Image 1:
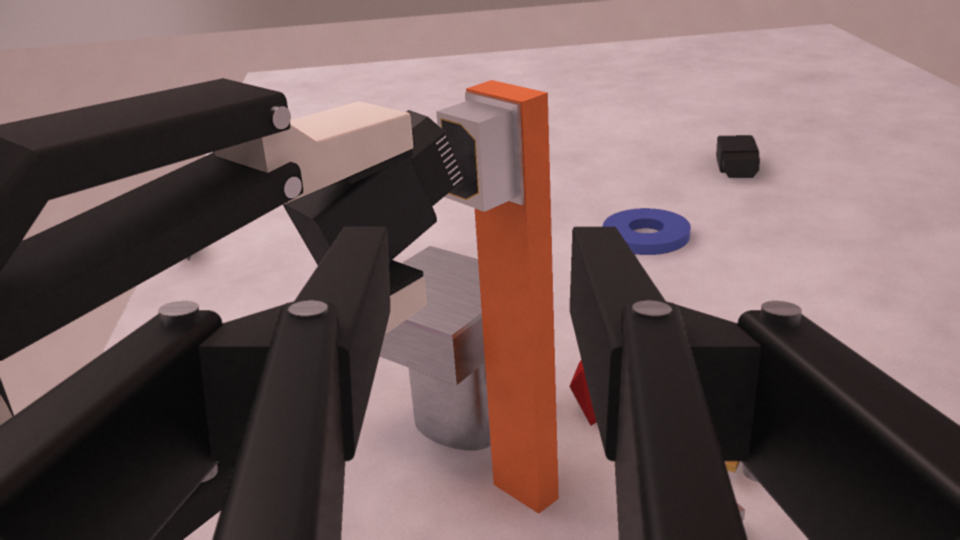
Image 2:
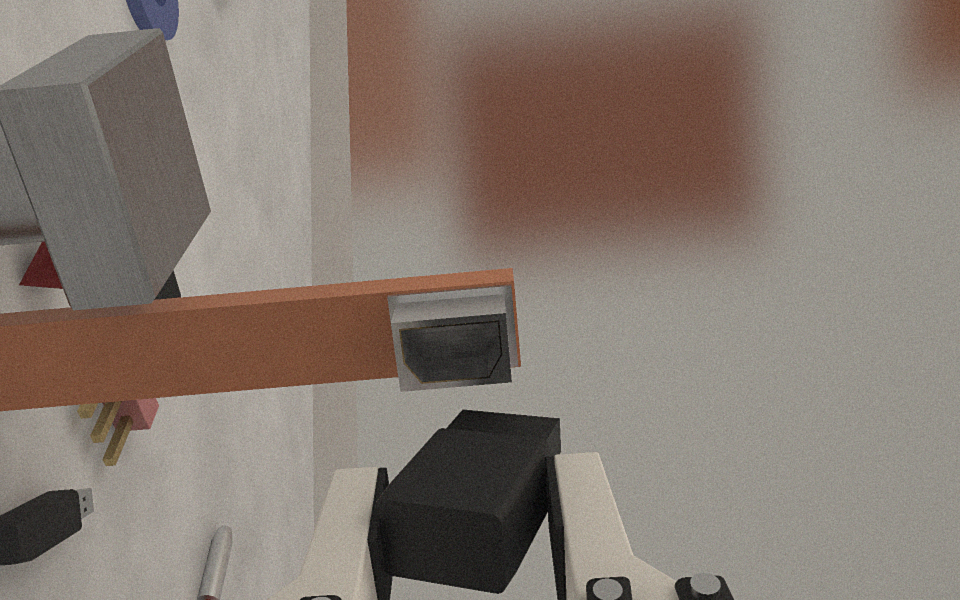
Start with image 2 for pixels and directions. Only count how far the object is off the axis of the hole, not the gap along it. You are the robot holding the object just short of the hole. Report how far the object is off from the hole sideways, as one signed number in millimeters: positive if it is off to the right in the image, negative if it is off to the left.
+13.7 mm

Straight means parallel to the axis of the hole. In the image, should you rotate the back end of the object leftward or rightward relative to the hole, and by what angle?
Rightward, 20.1°

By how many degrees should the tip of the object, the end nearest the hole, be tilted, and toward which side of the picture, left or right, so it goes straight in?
20.1° to the left

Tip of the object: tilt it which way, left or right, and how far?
20.1° to the left

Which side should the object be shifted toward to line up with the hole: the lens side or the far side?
the lens side

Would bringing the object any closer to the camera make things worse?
No

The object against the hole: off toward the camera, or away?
away
